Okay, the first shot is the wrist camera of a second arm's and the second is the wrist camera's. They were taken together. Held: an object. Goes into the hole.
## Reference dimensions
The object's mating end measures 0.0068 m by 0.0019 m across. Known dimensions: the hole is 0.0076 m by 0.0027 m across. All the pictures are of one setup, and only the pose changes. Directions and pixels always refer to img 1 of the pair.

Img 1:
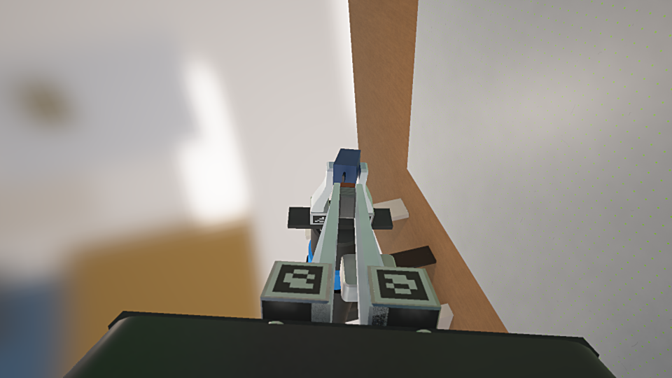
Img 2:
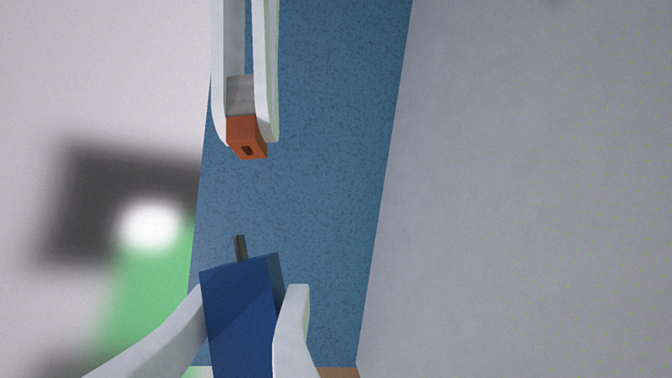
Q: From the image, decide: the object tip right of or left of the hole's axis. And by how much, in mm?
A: Left, 3.1 mm
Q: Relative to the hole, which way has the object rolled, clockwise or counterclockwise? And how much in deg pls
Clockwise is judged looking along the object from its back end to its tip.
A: 0.0°
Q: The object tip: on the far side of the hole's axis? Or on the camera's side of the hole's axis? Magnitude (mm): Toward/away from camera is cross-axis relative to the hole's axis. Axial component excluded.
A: Camera's side, 0.2 mm
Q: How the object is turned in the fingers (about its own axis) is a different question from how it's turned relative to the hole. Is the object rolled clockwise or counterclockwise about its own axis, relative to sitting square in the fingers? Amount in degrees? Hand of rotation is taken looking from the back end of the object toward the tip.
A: Clockwise, 1.6°
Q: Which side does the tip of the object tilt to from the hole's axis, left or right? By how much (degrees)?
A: Left, 7.1°
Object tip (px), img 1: (343, 180)
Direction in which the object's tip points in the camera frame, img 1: [-0.16, 0.45, -0.88]

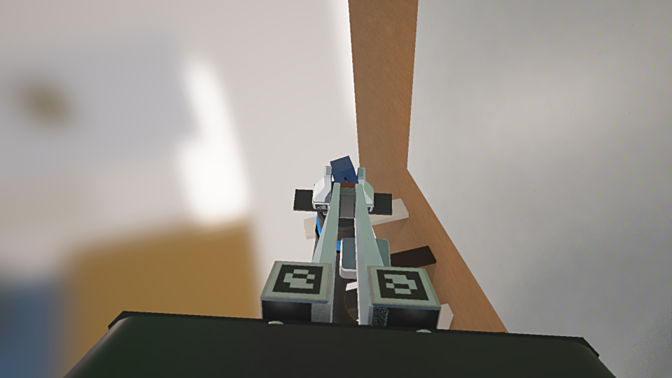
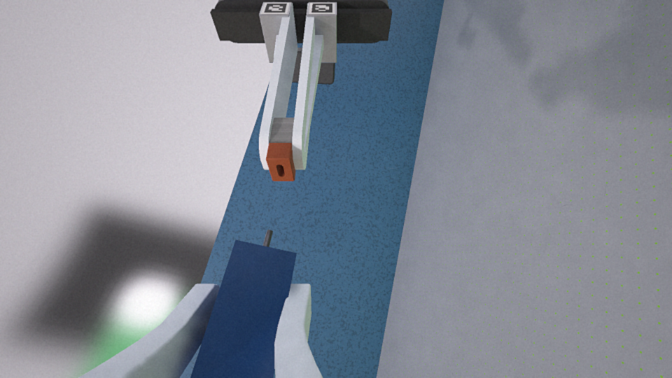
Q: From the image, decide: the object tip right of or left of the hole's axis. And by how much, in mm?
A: 0.0 mm
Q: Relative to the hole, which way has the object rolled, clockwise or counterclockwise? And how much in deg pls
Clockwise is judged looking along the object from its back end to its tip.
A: Clockwise, 19.4°
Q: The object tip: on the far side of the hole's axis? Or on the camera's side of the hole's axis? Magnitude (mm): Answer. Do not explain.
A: Far side, 3.8 mm
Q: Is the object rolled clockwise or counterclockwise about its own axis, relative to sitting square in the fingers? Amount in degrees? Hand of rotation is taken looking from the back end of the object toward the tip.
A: Clockwise, 19.4°
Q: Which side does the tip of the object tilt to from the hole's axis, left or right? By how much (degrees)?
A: Right, 5.8°
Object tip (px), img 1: (347, 184)
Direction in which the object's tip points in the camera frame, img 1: [0.06, 0.35, -0.93]

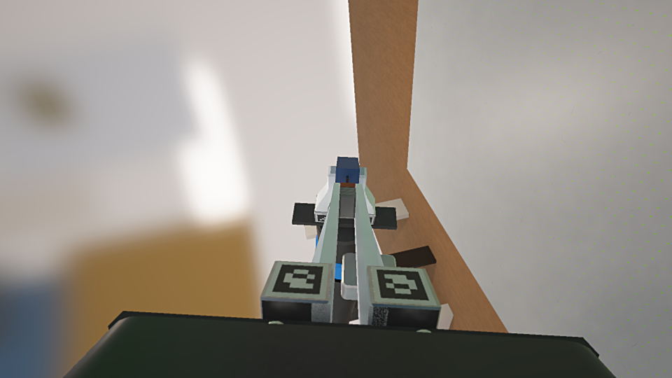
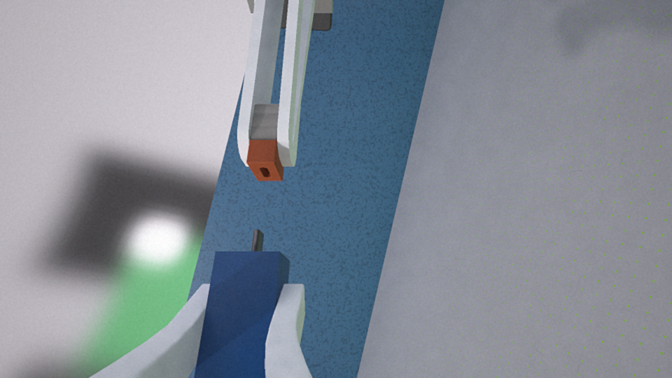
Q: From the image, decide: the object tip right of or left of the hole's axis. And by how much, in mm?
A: 0.0 mm
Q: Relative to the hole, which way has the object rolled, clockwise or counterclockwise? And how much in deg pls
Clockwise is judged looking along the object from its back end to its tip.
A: 0.0°
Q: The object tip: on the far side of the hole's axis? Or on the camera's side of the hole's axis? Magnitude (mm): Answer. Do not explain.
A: 0.0 mm
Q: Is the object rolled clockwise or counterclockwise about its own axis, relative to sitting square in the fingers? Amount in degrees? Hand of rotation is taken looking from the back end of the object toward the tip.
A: 0.0°
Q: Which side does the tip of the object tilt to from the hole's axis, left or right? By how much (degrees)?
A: 0.0°
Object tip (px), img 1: (347, 183)
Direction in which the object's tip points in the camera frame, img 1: [-0.04, 0.33, -0.94]
